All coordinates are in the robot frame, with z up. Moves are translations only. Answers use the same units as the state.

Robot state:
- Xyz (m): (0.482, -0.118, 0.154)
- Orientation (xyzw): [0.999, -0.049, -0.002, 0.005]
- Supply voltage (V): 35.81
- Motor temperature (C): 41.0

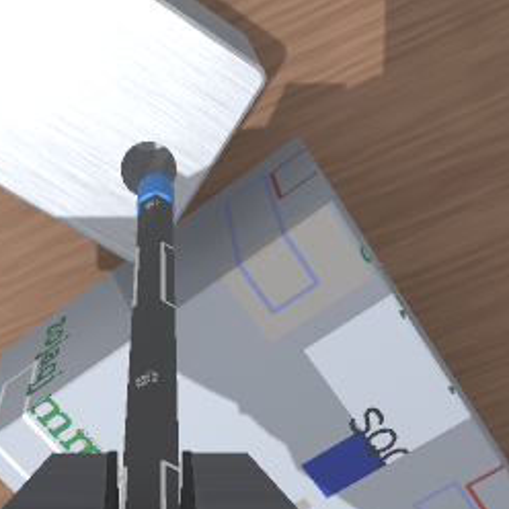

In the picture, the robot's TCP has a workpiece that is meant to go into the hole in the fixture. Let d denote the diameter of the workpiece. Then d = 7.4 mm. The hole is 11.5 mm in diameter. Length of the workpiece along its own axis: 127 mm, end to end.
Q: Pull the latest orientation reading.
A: [0.999, -0.049, -0.002, 0.005]
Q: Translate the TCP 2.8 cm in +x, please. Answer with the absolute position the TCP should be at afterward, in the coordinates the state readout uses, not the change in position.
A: (0.510, -0.118, 0.154)
